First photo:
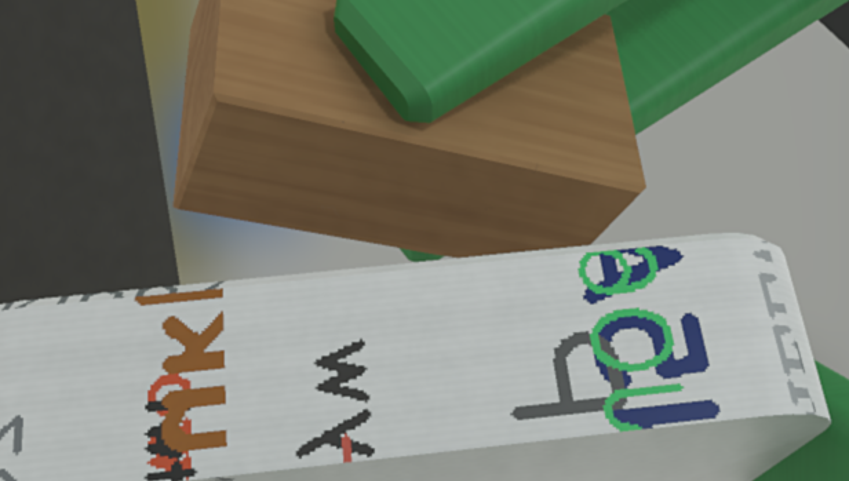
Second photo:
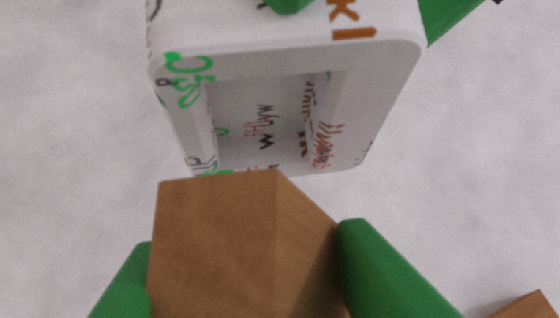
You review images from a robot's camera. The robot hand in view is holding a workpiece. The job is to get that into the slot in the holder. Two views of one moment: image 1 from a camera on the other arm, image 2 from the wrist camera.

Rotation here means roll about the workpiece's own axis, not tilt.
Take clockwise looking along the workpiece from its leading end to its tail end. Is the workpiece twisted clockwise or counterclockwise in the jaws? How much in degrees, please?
23 degrees clockwise
